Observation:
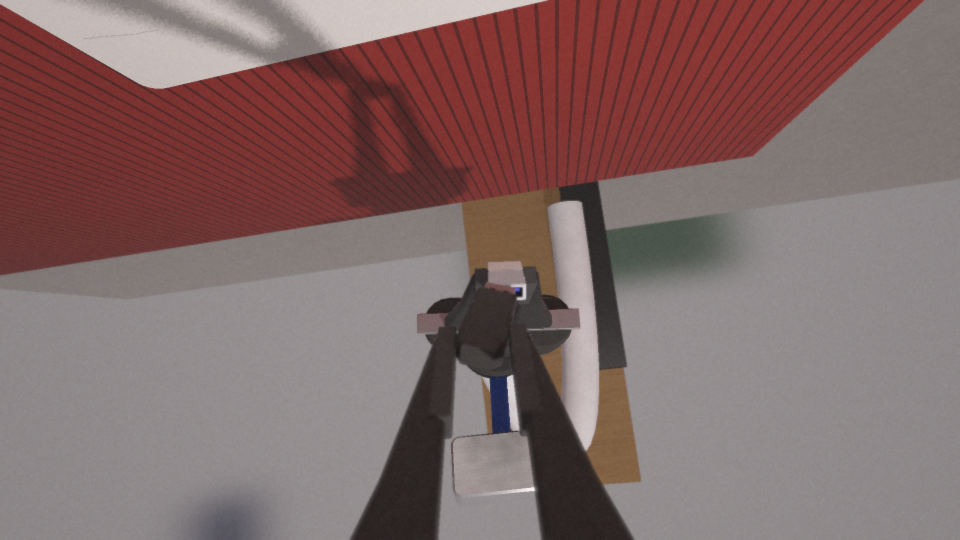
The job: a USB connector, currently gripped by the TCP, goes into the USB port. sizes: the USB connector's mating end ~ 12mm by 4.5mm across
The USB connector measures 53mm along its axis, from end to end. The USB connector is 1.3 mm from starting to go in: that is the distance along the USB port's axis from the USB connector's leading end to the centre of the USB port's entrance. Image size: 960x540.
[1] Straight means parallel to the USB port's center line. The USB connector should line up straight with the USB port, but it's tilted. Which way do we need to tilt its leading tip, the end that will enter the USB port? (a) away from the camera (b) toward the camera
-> b
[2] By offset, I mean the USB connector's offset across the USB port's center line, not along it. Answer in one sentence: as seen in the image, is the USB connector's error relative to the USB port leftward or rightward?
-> Its error is leftward.
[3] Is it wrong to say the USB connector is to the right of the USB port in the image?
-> Yes
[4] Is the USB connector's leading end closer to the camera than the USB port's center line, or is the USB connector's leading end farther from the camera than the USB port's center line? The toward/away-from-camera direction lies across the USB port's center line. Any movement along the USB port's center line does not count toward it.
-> closer
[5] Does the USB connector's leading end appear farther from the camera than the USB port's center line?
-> no
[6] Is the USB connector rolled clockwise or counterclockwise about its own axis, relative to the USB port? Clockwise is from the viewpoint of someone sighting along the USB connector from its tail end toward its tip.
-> clockwise
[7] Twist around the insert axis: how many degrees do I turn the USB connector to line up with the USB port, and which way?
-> 10°, counterclockwise
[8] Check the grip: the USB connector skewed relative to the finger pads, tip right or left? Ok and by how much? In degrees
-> 10° right
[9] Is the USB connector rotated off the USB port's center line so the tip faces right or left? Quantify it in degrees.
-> 10° right
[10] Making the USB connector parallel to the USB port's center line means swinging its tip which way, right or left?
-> left
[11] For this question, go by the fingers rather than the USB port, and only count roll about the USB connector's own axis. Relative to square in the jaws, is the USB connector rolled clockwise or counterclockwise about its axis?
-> clockwise
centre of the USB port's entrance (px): (507, 292)
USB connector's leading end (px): (500, 289)
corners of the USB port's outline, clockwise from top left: (491, 287), (522, 286), (522, 297), (492, 298)
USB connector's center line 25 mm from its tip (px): (490, 317)
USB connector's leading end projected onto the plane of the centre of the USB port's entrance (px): (499, 288)
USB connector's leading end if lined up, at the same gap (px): (507, 294)
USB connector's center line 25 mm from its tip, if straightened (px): (503, 322)
